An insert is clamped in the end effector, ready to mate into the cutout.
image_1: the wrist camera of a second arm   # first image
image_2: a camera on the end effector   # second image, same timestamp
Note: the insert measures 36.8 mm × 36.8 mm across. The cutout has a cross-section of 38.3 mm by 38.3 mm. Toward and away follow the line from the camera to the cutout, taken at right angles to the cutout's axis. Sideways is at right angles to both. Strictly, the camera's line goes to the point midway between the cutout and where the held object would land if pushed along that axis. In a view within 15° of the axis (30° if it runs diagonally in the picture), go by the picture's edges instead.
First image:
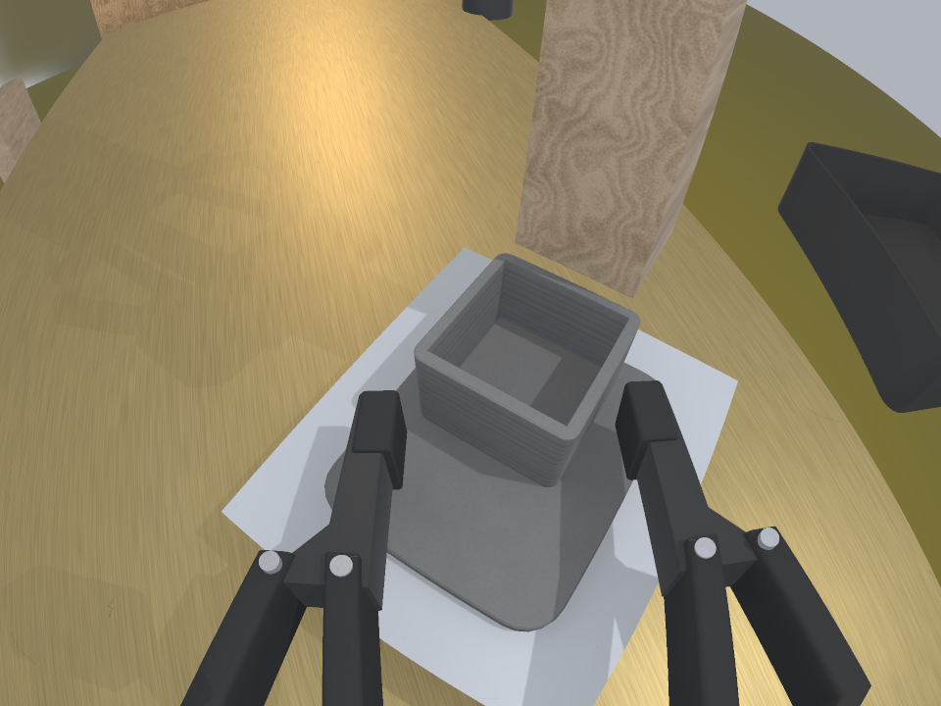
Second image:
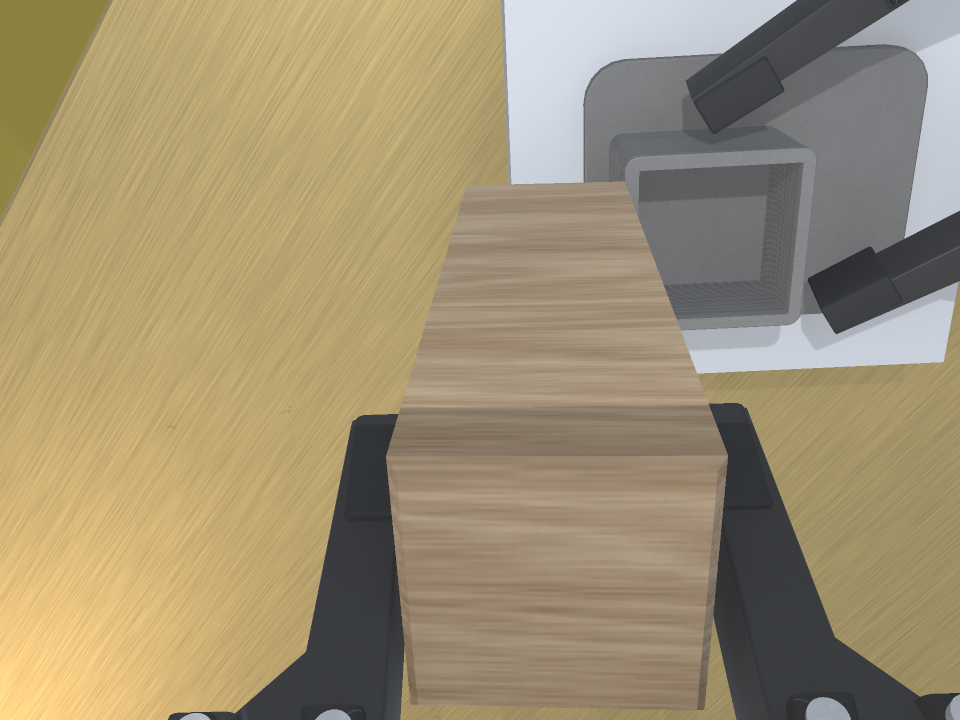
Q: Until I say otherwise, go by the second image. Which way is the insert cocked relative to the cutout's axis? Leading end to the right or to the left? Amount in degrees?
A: 3° right
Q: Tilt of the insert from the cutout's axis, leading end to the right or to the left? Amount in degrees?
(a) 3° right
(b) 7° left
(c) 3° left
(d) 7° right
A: a
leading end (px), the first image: (597, 240)
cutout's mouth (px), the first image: (533, 333)
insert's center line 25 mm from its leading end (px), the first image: (616, 169)
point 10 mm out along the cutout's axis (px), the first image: (538, 307)
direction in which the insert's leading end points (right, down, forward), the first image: [-0.05, 0.63, 0.78]
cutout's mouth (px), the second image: (716, 245)
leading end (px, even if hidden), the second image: (545, 256)
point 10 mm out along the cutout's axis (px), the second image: (726, 258)
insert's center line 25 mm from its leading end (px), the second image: (546, 293)
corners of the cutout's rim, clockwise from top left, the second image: (639, 171), (803, 162), (788, 314), (635, 321)
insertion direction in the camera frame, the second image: [0.01, -0.42, 0.91]
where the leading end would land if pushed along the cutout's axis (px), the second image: (545, 255)
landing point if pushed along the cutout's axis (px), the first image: (596, 242)
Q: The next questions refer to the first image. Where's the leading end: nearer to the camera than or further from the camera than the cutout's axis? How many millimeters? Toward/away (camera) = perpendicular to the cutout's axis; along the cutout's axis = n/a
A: 40.1 mm further
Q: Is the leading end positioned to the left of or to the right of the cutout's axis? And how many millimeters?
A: 11.3 mm right
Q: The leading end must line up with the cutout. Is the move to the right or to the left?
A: left
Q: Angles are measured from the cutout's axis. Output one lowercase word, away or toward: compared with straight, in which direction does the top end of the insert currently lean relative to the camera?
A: away
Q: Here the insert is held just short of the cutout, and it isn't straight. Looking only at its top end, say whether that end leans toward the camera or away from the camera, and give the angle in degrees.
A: Away from the camera, 3°
